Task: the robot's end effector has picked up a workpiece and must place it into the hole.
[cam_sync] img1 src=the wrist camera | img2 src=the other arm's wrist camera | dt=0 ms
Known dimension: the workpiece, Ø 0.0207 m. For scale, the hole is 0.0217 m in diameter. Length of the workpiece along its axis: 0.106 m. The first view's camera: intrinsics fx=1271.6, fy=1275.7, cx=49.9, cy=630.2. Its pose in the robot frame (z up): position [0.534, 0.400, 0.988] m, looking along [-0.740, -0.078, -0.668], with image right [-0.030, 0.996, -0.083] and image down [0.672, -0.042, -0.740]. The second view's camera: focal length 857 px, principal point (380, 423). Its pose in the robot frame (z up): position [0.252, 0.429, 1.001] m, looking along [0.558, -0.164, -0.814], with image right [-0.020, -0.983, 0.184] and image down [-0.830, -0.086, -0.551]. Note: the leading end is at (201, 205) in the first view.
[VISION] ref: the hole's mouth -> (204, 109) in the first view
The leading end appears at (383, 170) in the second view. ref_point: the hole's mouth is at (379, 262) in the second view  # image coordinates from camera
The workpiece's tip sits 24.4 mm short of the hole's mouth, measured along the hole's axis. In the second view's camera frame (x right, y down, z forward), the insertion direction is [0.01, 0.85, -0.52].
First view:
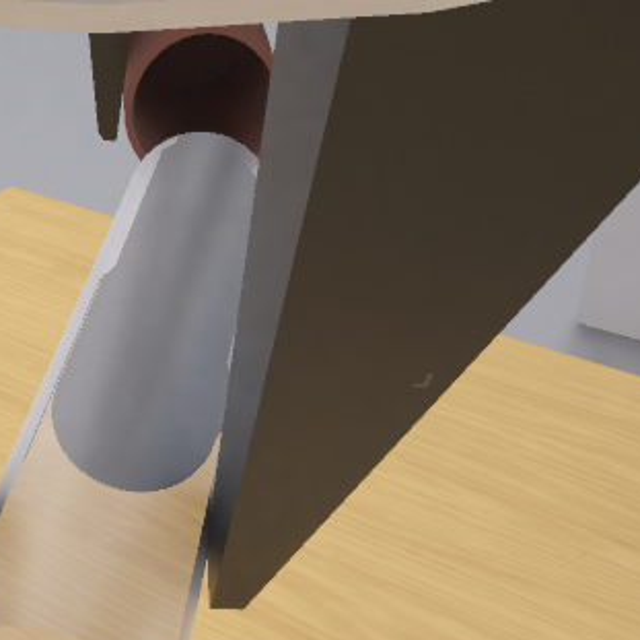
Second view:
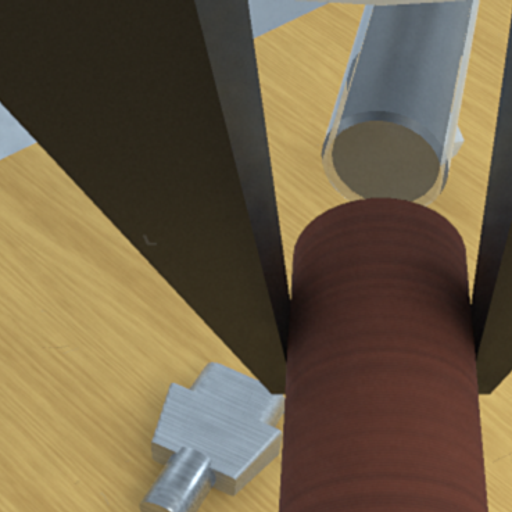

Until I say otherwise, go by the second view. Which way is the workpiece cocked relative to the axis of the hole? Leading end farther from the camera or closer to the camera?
Closer
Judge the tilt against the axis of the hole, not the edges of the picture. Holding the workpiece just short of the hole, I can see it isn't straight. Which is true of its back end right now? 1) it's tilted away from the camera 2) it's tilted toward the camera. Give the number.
1
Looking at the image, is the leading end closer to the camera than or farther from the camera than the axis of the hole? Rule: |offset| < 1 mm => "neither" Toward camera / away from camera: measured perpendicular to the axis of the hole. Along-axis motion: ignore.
Farther
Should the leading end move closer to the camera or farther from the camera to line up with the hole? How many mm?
Closer, 5.3 mm
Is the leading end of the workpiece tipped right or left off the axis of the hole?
Left
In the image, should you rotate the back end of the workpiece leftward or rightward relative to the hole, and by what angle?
Leftward, 10°
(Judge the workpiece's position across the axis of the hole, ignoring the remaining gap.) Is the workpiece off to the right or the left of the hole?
It's off to the right.
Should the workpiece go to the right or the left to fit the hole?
It should go to the left.
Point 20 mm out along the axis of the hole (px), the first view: (212, 156)
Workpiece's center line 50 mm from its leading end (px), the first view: (146, 379)
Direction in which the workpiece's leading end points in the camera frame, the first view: [0.21, -0.63, 0.75]
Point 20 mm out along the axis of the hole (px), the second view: (378, 163)
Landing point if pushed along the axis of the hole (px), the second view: (385, 287)
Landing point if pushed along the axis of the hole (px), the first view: (192, 144)
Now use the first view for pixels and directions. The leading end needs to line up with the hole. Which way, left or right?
Right
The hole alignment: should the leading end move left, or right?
Right
